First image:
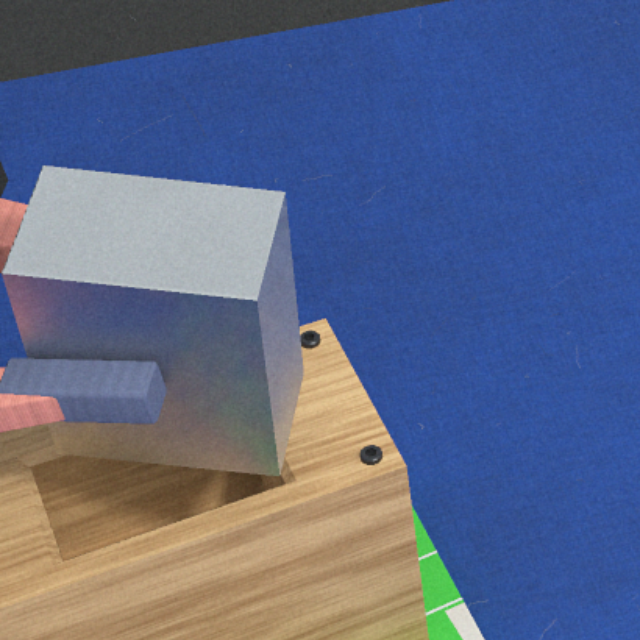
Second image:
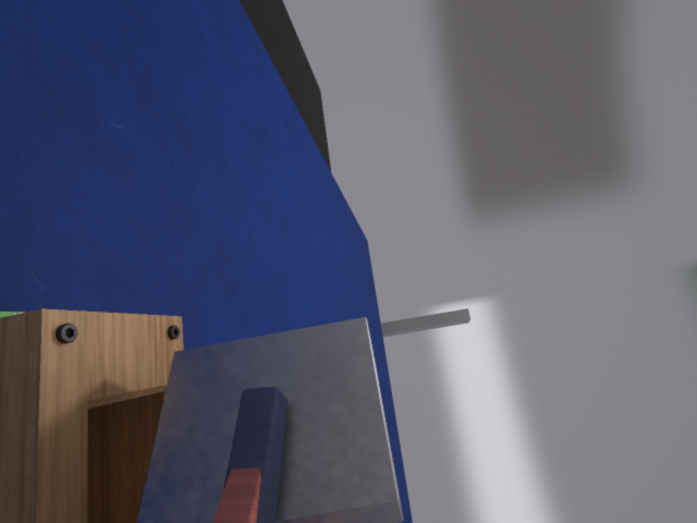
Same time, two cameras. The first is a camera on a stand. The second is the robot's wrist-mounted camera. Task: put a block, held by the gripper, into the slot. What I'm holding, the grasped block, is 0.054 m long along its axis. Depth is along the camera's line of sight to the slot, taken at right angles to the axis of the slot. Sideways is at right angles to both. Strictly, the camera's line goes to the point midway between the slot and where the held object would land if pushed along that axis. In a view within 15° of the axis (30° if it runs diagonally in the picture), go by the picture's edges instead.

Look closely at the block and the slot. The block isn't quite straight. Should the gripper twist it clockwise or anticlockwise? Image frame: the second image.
anticlockwise
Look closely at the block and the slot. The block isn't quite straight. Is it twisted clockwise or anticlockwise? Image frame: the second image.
clockwise
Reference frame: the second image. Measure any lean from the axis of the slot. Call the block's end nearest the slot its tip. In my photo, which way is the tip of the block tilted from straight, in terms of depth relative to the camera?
Toward the camera
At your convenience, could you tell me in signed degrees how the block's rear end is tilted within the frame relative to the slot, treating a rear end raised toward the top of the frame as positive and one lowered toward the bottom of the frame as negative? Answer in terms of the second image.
+3°
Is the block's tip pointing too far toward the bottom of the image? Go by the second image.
Yes
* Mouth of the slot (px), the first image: (155, 469)
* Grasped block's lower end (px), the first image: (183, 413)
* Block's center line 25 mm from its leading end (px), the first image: (168, 334)
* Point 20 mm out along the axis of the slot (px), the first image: (136, 400)
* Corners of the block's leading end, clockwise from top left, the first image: (91, 351), (304, 373), (280, 477), (57, 454)
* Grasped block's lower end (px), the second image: (180, 449)
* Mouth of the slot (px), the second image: (139, 487)
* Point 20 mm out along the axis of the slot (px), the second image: (208, 480)
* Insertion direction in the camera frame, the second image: [-0.97, 0.20, 0.17]
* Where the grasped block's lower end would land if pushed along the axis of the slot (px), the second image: (138, 454)
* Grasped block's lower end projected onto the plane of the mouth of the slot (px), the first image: (194, 455)
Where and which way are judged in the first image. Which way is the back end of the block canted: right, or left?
It's canted right.
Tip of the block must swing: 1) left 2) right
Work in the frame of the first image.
2
